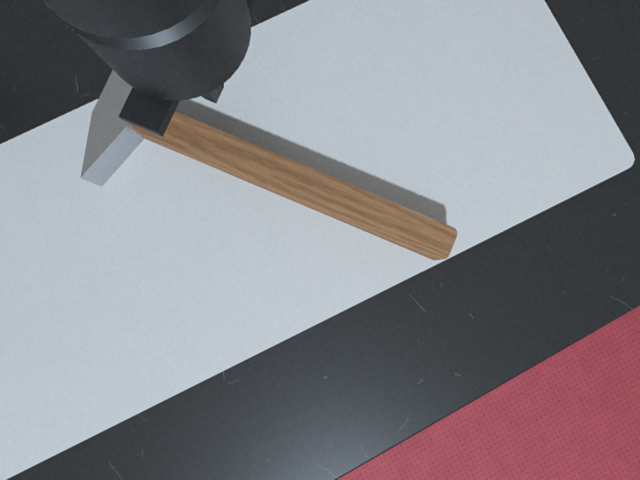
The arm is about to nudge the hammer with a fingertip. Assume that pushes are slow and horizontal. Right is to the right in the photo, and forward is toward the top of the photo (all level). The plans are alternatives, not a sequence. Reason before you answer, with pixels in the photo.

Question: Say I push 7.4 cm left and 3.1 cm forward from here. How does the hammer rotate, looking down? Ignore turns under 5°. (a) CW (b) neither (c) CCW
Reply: Center of mass: [150, 116]
Path: [215, 94] to [109, 50]
Looking along the push, its line passes 3.2 cm right of the center of mass.
Pushing on the right turns it counterclockwise.
Answer: c

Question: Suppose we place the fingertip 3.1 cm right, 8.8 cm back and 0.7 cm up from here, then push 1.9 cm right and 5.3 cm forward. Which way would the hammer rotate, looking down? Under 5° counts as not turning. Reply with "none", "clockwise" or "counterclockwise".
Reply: Center of mass: [150, 116]
Path: [257, 220] to [288, 141]
Looking along the push, its line passes 9.4 cm right of the center of mass.
Pushing on the right turns it counterclockwise.
Answer: counterclockwise
